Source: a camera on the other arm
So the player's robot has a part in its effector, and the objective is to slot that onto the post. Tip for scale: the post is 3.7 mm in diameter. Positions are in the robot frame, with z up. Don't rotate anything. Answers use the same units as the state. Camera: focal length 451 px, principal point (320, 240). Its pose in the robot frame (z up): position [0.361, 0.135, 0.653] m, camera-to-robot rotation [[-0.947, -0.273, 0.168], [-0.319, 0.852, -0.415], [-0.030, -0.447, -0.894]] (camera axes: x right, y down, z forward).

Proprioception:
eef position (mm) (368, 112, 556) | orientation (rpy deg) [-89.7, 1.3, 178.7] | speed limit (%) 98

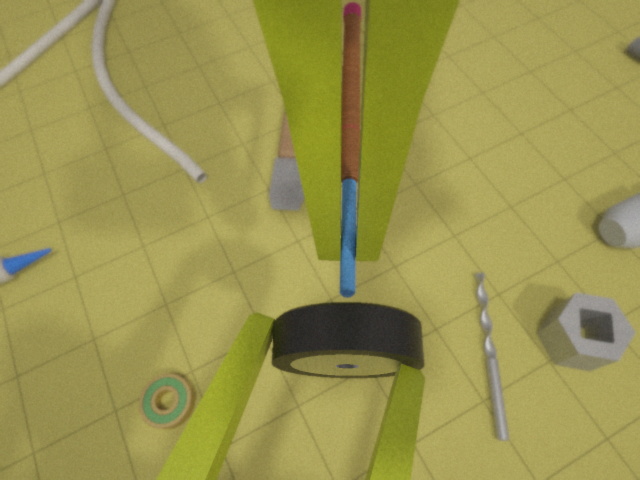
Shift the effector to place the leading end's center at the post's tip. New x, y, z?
(370, 105, 555)

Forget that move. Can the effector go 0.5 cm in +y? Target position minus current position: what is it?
(0, 5, 0)
